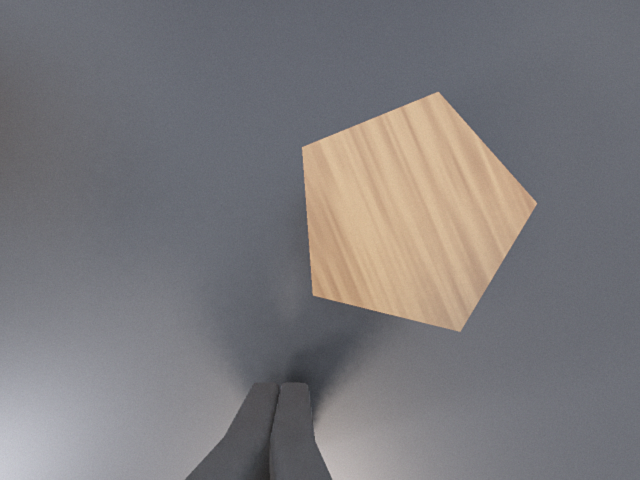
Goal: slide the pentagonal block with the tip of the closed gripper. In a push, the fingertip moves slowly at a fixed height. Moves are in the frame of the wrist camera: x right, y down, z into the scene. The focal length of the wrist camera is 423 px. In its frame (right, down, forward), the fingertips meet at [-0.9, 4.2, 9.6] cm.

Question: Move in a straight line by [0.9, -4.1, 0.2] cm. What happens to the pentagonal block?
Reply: It slides, and turns clockwise by about 35° (seen from above).

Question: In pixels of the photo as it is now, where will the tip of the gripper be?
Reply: [319, 242]

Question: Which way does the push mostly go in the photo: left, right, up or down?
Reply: up
